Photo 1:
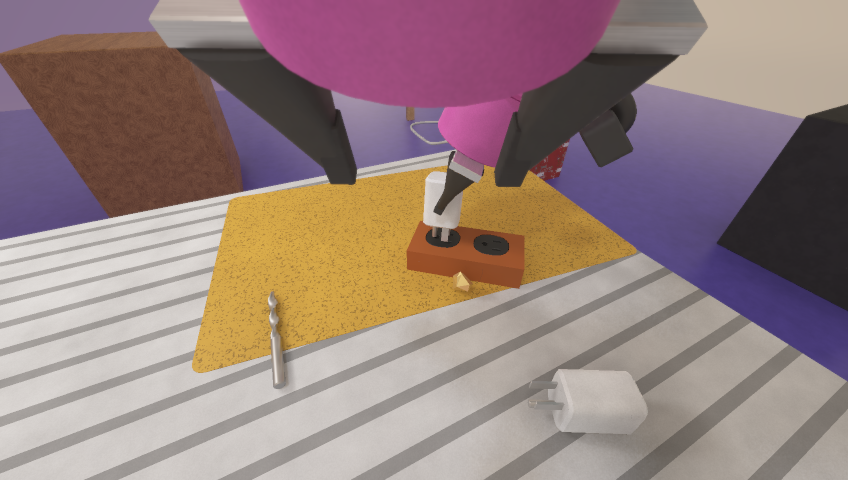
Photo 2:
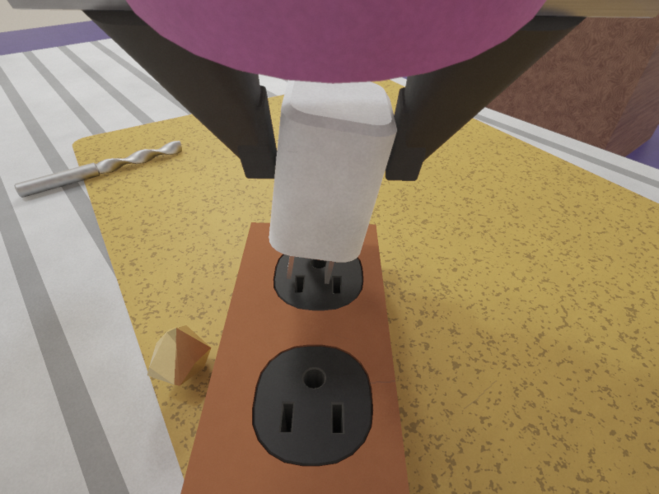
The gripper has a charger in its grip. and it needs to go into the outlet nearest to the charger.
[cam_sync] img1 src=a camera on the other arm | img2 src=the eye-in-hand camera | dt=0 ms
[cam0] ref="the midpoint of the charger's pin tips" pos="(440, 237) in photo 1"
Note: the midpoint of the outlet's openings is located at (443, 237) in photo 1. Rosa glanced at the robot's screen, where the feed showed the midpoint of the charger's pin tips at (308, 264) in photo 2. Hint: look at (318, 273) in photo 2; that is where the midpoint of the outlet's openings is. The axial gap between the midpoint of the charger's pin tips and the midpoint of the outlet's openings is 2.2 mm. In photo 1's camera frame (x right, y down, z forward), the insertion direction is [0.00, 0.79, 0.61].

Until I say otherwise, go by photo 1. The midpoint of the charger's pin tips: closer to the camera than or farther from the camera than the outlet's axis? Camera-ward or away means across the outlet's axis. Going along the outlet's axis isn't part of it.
Closer
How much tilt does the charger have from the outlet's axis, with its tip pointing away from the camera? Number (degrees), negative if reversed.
-9
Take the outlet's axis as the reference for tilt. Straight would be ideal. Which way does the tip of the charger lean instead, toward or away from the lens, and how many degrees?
Toward the lens, 9°
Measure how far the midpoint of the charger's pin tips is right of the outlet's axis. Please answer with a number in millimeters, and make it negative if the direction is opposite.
-3
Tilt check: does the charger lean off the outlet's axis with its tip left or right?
Left
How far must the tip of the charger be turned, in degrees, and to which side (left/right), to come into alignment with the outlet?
2 degrees, right
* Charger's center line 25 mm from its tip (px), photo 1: (442, 213)
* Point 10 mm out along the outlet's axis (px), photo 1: (443, 228)
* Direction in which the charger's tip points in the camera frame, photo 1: [-0.05, 0.87, 0.48]
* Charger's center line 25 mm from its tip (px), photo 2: (319, 207)
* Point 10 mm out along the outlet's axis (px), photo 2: (318, 252)
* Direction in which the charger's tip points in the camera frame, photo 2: [-0.17, 0.74, 0.65]
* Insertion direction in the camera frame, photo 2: [-0.01, 0.76, 0.65]
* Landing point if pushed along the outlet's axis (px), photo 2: (308, 269)
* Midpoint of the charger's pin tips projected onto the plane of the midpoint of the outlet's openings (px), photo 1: (440, 239)
